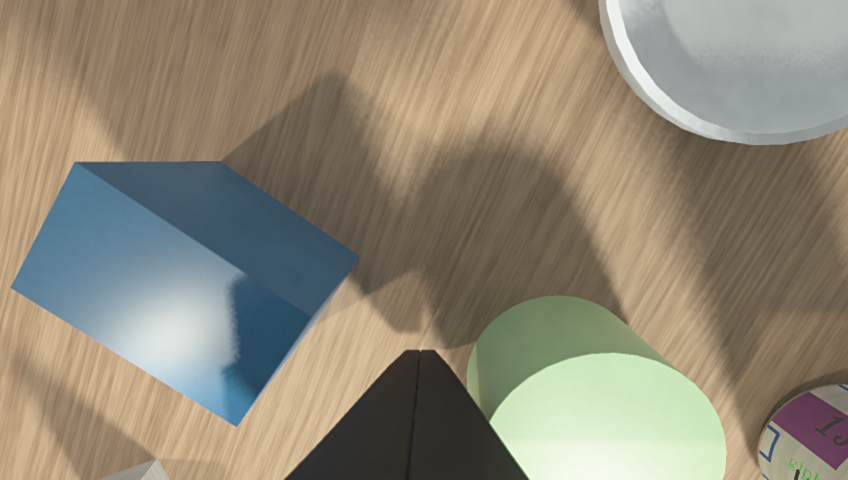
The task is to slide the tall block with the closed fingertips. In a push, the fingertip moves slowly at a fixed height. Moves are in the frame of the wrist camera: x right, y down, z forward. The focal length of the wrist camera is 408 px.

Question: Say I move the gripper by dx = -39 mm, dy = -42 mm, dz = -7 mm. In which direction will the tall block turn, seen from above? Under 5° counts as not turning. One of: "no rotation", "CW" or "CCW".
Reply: CCW
